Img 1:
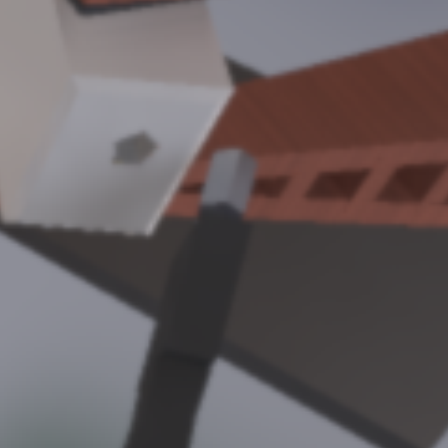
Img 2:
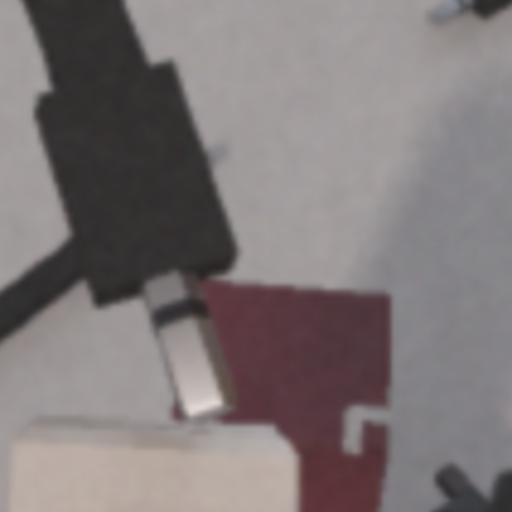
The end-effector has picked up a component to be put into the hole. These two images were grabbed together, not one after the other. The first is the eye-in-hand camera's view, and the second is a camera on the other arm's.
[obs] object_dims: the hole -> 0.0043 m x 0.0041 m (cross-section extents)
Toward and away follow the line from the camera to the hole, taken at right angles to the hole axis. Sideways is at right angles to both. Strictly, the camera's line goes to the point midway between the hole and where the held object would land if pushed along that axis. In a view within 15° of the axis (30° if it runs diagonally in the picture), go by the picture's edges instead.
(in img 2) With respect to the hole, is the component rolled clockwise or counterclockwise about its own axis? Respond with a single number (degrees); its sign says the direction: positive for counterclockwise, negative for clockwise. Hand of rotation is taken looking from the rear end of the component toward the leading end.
8
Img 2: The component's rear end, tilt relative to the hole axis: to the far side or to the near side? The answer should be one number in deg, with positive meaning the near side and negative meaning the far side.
-15
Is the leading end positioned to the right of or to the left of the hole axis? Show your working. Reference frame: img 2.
Leading end at (209, 413), hole at (185, 428)
Gap along the axis ≈ 1.6 mm
Pushed straight in, it lands at (208, 438)
Its miss has a component of 23.5 px right
Scale that way ≈ 15.1 px/mm
Offset = 23.5 / 15.1 = 1.6 mm
=> right
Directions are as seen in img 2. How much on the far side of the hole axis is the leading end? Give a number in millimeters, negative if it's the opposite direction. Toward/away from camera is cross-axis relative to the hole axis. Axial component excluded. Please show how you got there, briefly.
Img 2: leading end at (209, 413), hole at (185, 428)
Img 1: leading end at (234, 158), hole at (133, 150)
Let g be the gap along the axis, d the offset away from img 2's camera, and s the offset to the right in img 2
s ≈ 1.6 mm
In img 2 it looks 1.1 mm out along the axis: 1.0 g + 0.07 d = 1.1
In img 1 it looks 8.1 mm across the axis (right is positive): -0.85 d + 0.53 s = 8.1
Solving: g = 1.7 mm, d = -8.5 mm
=> -8.5
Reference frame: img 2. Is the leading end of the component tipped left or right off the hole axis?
right
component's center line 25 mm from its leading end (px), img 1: (171, 390)
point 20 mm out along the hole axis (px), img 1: (171, 300)
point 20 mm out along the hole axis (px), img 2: (196, 138)
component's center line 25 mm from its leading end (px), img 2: (96, 70)
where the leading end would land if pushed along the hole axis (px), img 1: (231, 147)
